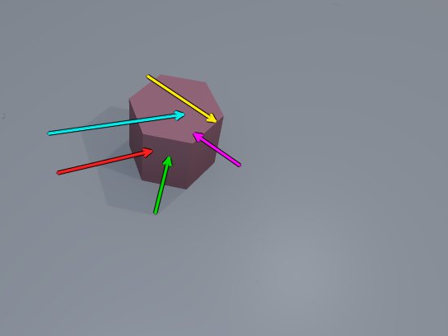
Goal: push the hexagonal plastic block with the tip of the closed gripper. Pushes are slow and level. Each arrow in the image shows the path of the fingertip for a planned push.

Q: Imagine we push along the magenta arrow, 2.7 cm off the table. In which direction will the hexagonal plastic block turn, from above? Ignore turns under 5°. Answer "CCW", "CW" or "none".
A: none
